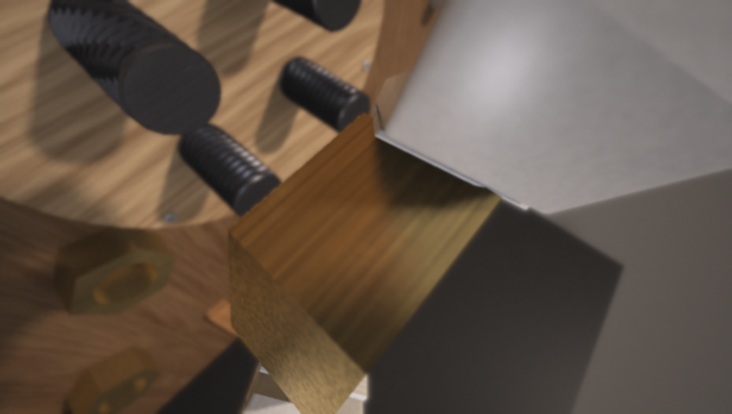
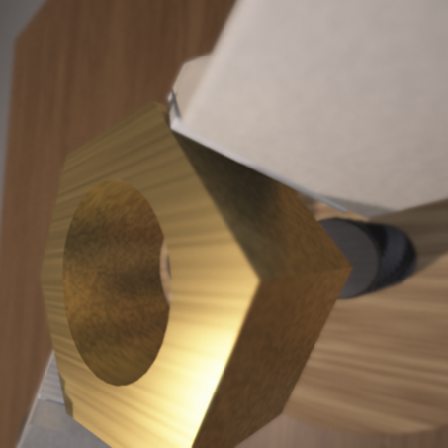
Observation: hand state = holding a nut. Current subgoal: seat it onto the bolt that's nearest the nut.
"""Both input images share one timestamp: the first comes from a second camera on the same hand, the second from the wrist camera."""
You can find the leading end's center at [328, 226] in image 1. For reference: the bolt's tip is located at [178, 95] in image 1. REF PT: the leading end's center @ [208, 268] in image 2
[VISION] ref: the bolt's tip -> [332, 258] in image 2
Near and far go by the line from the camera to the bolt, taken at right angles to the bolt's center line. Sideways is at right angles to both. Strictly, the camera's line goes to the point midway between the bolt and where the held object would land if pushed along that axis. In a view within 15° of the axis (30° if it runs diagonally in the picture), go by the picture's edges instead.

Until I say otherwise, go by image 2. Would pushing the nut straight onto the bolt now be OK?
Yes. It's lined up and straight, so slide it straight on.
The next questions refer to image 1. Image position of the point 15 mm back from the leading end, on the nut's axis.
[392, 280]
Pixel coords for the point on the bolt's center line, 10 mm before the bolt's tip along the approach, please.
[199, 113]
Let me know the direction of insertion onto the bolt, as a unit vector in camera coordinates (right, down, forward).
[-0.74, -0.58, 0.34]
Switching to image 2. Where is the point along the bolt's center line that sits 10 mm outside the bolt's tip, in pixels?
[317, 259]
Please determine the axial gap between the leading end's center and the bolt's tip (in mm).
54.3 mm
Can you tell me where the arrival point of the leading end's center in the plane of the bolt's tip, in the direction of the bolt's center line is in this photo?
[333, 258]
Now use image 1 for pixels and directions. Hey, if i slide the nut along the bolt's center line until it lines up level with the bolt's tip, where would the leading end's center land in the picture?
[176, 95]
